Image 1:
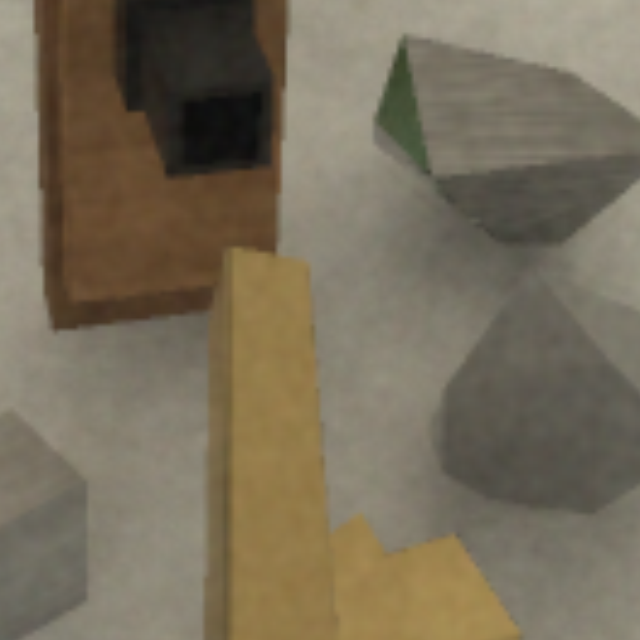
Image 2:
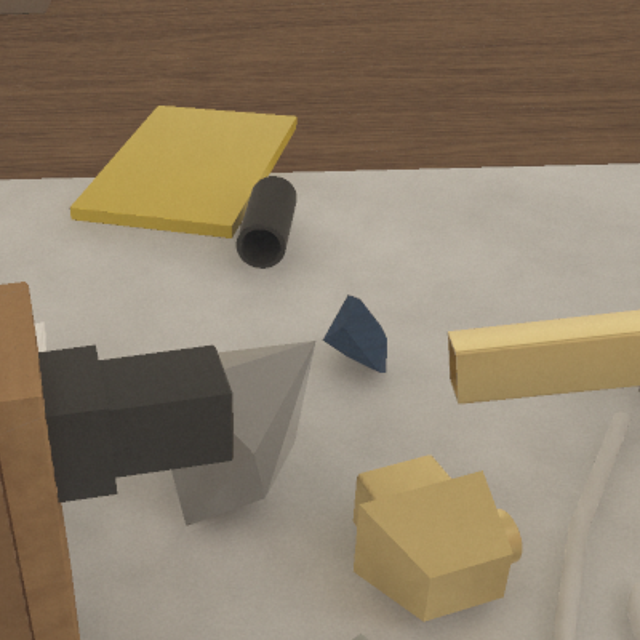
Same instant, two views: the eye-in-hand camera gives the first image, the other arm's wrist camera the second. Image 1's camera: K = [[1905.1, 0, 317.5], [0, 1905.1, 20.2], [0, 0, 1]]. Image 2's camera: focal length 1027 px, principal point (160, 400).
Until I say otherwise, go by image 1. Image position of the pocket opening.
(221, 130)

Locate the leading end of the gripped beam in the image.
(259, 289)

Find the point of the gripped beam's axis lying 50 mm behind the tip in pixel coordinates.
(266, 567)

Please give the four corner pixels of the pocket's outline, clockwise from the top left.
(182, 100), (261, 92), (258, 158), (181, 167)

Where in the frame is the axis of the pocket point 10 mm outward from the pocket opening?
(237, 171)

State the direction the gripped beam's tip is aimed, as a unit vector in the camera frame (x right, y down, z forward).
[-0.04, -0.39, 0.92]

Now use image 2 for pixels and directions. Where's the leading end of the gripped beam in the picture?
(453, 367)

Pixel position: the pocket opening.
(224, 402)

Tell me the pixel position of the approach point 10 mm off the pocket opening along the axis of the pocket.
(280, 394)

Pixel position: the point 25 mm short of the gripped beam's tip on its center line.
(604, 351)

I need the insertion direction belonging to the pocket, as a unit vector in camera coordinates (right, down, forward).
[-0.99, 0.14, -0.09]

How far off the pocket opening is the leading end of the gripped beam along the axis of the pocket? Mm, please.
39.6 mm

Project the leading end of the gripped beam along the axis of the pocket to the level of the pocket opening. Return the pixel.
(229, 398)

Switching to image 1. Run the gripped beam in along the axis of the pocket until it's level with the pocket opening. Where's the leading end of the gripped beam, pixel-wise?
(190, 109)

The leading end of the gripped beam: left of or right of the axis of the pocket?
Left

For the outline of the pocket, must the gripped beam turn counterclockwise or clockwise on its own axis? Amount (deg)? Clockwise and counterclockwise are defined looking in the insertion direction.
Counterclockwise, 12.2°

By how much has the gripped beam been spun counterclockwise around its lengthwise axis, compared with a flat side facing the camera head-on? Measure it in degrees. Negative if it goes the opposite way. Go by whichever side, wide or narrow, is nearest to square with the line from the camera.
-14.5

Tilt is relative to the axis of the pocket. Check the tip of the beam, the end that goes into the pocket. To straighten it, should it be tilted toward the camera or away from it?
Toward the camera

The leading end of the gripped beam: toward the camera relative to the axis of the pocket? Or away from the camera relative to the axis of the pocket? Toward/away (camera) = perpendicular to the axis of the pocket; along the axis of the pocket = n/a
Toward

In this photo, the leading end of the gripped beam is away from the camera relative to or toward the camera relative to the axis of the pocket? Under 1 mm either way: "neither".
Toward

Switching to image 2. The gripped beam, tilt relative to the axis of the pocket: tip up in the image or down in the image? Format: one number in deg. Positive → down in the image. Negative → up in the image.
-2.0

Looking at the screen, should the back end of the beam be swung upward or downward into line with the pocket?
upward
